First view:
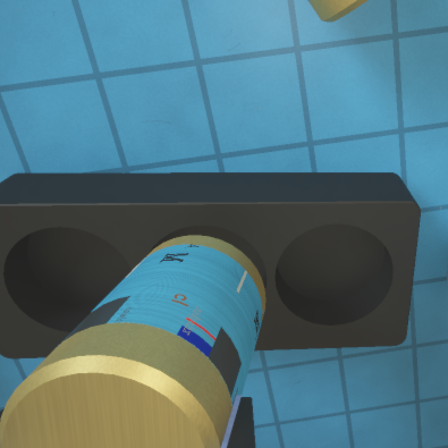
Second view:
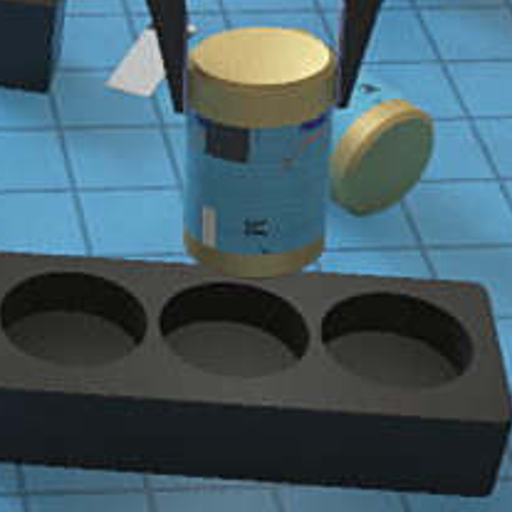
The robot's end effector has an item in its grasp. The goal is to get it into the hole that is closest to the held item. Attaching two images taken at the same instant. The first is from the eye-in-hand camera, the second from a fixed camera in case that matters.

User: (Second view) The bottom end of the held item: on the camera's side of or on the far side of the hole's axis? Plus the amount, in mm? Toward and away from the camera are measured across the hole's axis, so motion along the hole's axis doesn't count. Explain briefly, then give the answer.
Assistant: The second view: leading end at (253, 247), hole at (233, 328)
The first view: leading end at (201, 294), hole at (205, 279)
Let g be the gap along the axis, d the offset away from the second view's camera, and s the offset to the right in the second view
s ≈ 1.5 mm
In the second view it looks 25.0 mm out along the axis: 0.78 g + 0.63 d = 25.0
In the first view it looks 4.7 mm out along the axis: 0.57 g - 0.81 d - 0.11 s = 4.7
Solving: g = 23.5 mm, d = 10.6 mm
=> 10.6 mm to the far side
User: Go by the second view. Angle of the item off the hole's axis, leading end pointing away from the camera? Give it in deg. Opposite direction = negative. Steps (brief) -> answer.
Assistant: Leading end at (253, 247)
50 mm back along its center line: (259, 96)
If it were straight, that would be at (278, 108)
The difference has a component of 11.2 px away from the camera
At about 1.94 px/mm, that's 11.2 / 1.94 = 5.8 mm
Its rear end leans asin(5.8 / 50) = 7° that way, so its leading end points towards the camera
=> -7
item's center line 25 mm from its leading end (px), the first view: (175, 340)
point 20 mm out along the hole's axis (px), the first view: (195, 314)
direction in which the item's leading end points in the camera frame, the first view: [0.02, -0.23, 0.97]
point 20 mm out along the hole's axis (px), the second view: (243, 277)
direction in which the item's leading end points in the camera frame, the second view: [0.08, 0.84, 0.54]
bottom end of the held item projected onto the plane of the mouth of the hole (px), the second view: (242, 308)
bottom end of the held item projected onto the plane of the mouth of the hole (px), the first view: (212, 255)
